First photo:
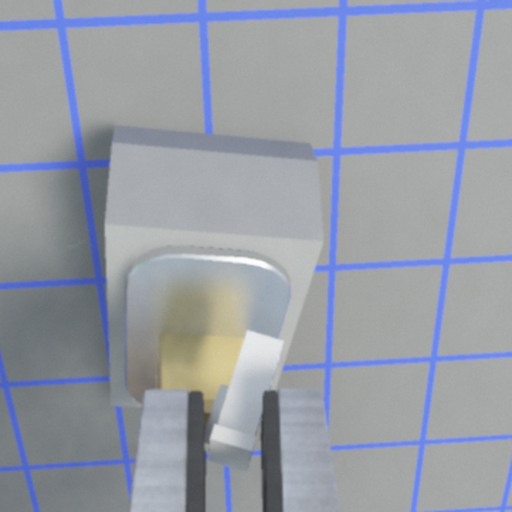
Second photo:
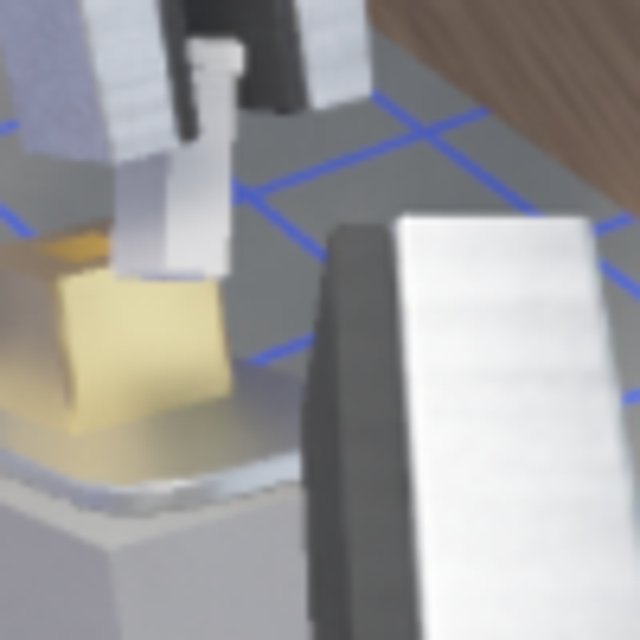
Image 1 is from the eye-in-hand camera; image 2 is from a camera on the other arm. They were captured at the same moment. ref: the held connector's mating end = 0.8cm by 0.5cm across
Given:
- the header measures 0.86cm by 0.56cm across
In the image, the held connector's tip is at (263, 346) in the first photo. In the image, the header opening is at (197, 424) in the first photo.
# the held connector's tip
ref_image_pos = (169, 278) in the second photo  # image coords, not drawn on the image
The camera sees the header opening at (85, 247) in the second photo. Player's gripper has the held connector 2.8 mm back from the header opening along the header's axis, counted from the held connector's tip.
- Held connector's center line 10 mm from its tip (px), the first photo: (243, 411)
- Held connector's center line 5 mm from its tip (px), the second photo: (171, 208)
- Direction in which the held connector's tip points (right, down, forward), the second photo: [-0.03, 1.00, -0.02]
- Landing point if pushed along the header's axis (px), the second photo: (174, 317)
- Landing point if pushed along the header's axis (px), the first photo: (262, 329)

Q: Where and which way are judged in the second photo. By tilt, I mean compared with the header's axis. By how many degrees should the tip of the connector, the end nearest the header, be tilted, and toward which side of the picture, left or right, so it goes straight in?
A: 11° to the right

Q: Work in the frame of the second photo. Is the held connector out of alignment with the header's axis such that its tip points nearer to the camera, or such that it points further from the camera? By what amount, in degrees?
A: 15° nearer

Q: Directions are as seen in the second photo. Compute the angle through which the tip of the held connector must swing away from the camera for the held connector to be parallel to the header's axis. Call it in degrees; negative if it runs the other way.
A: 15

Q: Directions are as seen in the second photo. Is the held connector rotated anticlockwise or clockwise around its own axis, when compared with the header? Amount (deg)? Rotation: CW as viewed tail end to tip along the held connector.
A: 2° anticlockwise

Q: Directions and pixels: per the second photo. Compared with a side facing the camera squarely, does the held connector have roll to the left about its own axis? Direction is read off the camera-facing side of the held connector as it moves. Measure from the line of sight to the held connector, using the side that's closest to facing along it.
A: No

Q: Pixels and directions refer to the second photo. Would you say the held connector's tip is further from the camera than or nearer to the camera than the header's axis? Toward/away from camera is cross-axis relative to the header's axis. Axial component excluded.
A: Nearer

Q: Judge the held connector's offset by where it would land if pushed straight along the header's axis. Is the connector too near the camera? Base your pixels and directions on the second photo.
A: Yes

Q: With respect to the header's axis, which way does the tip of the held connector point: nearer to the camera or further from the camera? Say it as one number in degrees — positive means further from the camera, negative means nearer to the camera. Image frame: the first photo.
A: -7

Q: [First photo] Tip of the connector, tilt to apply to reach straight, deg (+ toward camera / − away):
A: -7°
